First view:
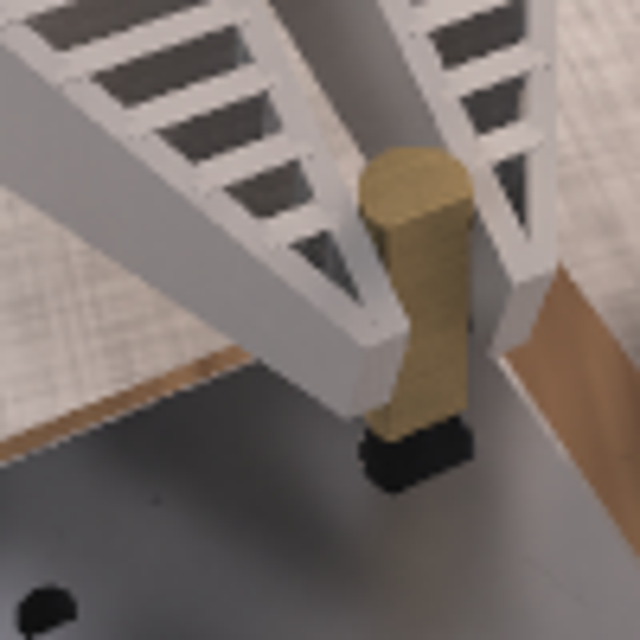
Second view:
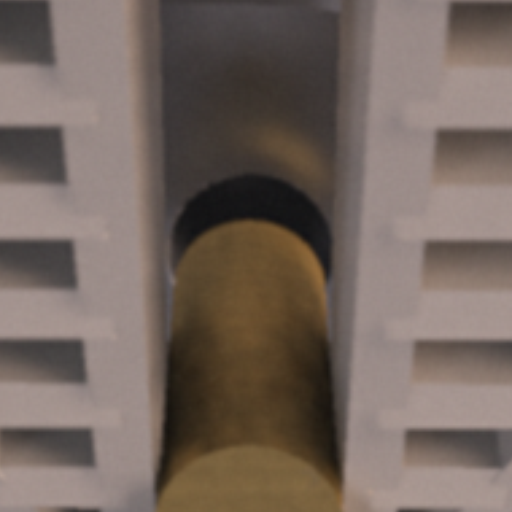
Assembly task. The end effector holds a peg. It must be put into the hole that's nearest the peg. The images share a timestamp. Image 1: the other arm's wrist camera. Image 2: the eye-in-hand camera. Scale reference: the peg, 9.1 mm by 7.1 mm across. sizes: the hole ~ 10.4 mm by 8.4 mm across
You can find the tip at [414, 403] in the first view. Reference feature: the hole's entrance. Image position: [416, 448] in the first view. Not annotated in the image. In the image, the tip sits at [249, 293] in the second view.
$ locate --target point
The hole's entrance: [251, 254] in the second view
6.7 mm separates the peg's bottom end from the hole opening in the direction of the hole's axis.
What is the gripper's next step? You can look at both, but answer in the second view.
It's lined up and straight, so push it straight in.
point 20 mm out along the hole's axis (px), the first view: [416, 309]
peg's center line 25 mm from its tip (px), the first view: [415, 217]
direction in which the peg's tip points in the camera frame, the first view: [-0.03, 0.73, 0.68]
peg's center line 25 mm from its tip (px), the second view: [249, 495]
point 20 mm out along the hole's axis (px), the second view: [251, 393]
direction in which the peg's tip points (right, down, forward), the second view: [-0.01, -0.51, 0.86]
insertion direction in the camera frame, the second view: [-0.01, -0.51, 0.86]
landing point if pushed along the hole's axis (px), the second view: [249, 251]
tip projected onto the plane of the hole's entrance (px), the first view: [414, 447]
